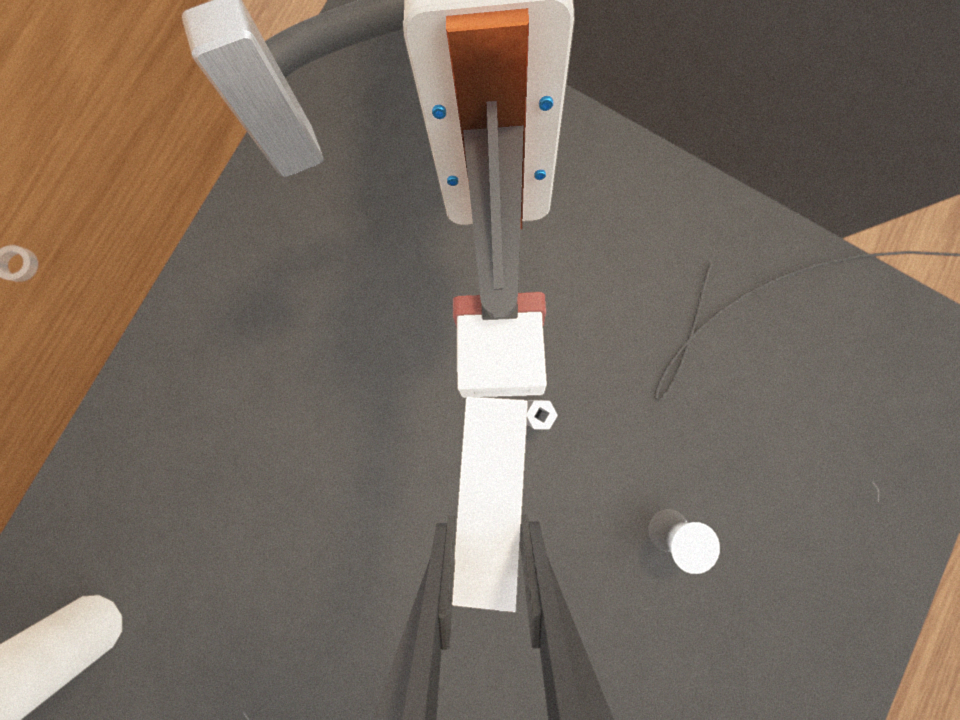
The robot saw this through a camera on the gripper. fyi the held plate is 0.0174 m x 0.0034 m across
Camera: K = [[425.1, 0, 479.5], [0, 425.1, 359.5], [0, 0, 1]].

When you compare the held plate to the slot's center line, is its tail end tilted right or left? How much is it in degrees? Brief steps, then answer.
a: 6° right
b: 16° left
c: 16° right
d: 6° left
Tip at [497, 399]
50 mm back along its center line: [485, 579]
If it were straight, that would be at [502, 589]
The difference has a component of 18.3 px left
At about 3.74 px/mm, that's 18.3 / 3.74 = 4.9 mm
Its tail end leans asin(4.9 / 50) = 6° that way, so its tip points right
Final answer: d
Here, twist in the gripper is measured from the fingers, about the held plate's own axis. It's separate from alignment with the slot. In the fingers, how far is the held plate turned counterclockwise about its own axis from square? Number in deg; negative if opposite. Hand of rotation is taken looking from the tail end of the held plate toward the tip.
4
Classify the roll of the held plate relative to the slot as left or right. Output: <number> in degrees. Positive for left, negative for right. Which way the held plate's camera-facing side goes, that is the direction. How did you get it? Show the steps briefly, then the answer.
Across its tip, its midline runs from [467, 397] to [526, 401]
Matched to the slot, that would run from [467, 397] to [526, 401]
So it's rolled about 0°
Final answer: 0
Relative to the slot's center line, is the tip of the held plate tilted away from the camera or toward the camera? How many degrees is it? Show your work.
If it were straight, the held plate would be seen about 78° from end-on
It's seen about 87° from end-on
Its tail end leans 87 - 78 = 9° away from the camera, so its tip points toward the camera
Final answer: toward, 9°
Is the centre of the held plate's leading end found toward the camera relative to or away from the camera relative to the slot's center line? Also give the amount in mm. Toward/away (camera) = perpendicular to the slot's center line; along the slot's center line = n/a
toward, 7.9 mm
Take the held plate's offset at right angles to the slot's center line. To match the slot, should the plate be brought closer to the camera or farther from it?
Farther
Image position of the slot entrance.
[502, 392]
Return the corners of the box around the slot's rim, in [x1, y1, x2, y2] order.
[473, 389, 530, 394]
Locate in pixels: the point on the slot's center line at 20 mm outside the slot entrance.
[504, 457]
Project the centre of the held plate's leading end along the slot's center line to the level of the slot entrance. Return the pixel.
[496, 386]
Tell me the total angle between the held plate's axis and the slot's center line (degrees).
11°
